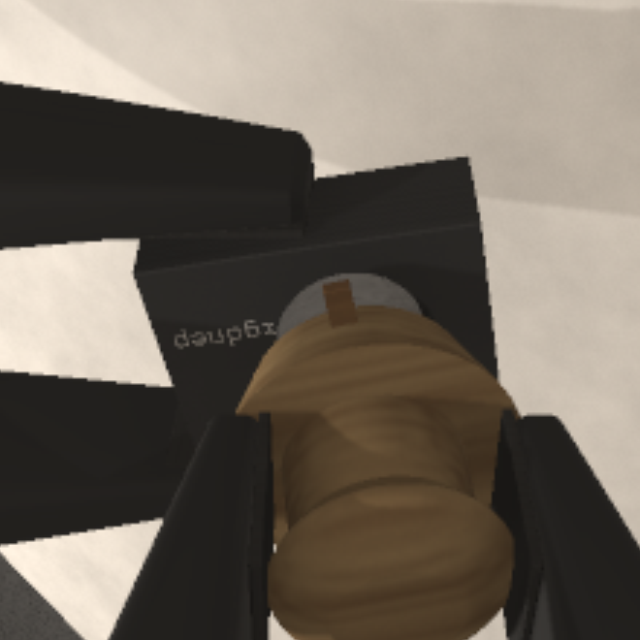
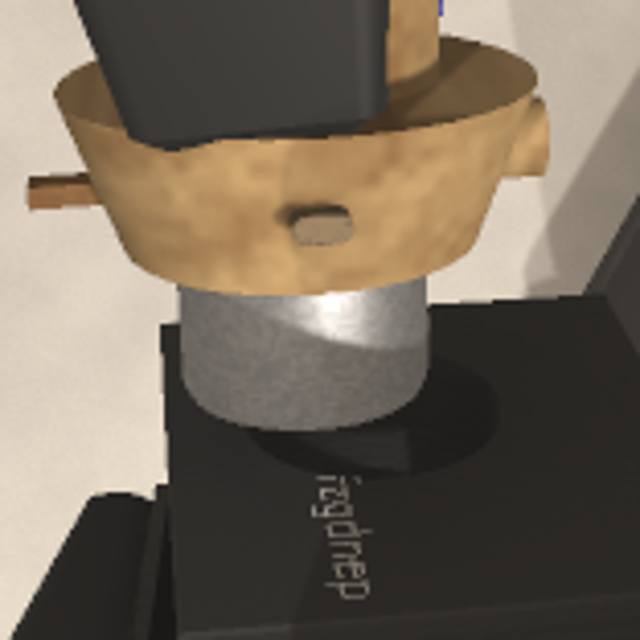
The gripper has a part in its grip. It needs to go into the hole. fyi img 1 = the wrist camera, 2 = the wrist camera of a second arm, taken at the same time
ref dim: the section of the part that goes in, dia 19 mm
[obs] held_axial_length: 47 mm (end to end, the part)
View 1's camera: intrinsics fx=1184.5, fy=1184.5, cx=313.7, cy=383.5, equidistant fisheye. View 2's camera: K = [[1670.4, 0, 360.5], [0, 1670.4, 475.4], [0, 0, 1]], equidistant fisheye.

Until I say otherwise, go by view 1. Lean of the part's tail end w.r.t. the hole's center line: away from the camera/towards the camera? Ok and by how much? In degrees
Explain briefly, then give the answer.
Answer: If it were straight, the part would be seen about 40° from end-on
It's seen about 40° from end-on
Its tail end leans 40 - 40 = 0°
So: 0°

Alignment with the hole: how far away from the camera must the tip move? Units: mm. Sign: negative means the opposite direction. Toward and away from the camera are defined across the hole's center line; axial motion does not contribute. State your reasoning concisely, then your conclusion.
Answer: View 1: tip at [350, 329], hole at [361, 341]
View 2: tip at [305, 380], hole at [371, 408]
Let g be the gap along the axis, d the offset away from view 1's camera, and s the offset to the right in view 1
s ≈ -1.4 mm
In view 1 it looks -1.7 mm out along the axis: 0.65 g + 0.76 d + 0.01 s = -1.7
In view 2 it looks 2.3 mm out along the axis: 0.86 g - 0.01 d + 0.5 s = 2.3
Solving: g = 3.4 mm, d = -5.2 mm
So: 5.2

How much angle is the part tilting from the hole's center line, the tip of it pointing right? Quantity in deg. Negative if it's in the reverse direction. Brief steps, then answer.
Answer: Tip at [350, 329]
30 mm back along its center line: [379, 499]
If it were straight, that would be at [353, 502]
The difference has a component of 25.5 px right
At about 9.03 px/mm, that's 25.5 / 9.03 = 2.8 mm
Its tail end leans asin(2.8 / 30) = 5° that way, so its tip points left
So: -5
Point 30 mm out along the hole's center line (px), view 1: [366, 509]
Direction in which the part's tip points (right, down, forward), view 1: [-0.09, -0.66, 0.74]
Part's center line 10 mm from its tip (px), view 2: [301, 259]
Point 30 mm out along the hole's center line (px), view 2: [367, 47]
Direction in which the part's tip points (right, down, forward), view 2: [0.02, 0.89, 0.46]
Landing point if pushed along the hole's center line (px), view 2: [307, 418]
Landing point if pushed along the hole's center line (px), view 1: [349, 312]
